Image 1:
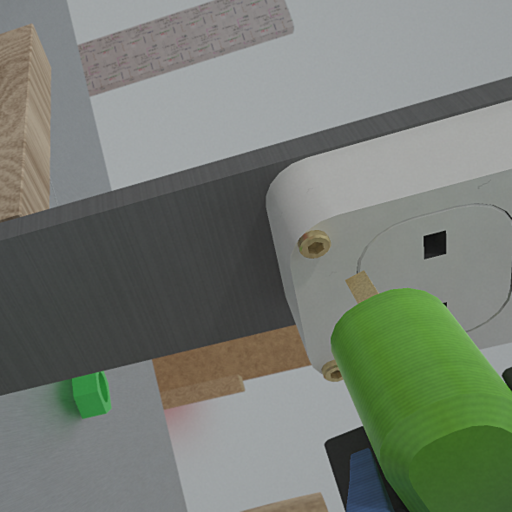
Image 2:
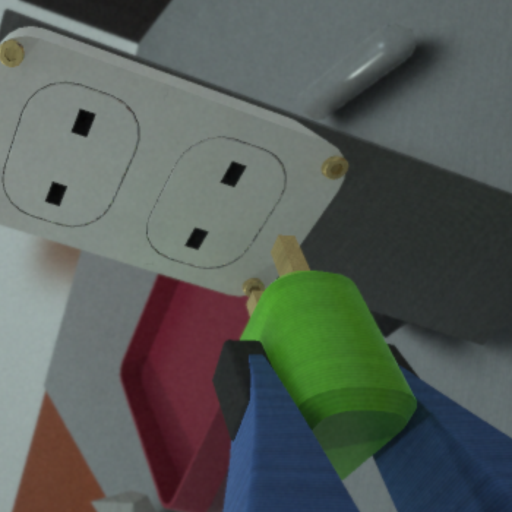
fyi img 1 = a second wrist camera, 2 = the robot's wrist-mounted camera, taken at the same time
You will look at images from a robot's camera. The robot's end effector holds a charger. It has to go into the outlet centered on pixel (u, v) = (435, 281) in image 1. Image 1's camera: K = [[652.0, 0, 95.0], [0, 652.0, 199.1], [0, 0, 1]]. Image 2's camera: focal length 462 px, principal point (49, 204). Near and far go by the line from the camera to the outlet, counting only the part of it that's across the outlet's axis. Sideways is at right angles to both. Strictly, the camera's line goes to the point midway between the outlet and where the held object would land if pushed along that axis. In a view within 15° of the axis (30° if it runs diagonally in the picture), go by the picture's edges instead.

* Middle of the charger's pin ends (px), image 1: (387, 325)
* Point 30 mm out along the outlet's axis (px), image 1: (510, 396)
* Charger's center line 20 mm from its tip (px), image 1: (427, 393)
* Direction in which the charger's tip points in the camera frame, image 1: [0.07, -0.39, 0.92]
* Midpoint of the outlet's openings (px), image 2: (214, 207)
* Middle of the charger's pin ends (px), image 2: (268, 271)
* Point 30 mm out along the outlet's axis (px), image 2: (252, 268)
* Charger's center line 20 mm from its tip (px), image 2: (291, 335)
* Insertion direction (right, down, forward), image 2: [0.03, -0.46, 0.89]
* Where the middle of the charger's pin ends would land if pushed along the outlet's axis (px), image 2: (249, 243)
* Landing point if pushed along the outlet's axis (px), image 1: (361, 276)

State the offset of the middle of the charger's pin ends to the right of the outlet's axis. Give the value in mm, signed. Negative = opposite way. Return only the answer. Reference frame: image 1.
-12.6

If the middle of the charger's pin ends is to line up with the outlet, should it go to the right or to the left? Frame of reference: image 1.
Right

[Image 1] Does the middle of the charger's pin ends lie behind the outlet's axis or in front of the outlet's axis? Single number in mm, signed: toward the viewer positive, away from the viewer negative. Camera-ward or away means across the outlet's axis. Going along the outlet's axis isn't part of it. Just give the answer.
11.3

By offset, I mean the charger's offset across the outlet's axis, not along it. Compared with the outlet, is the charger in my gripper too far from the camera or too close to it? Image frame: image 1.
It's too close to the camera.

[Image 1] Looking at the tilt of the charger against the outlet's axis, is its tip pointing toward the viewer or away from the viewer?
Away

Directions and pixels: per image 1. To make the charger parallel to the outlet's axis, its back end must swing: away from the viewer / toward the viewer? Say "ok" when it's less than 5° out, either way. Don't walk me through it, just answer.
Away

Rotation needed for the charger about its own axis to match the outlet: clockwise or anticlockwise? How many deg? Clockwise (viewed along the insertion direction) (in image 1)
18° clockwise
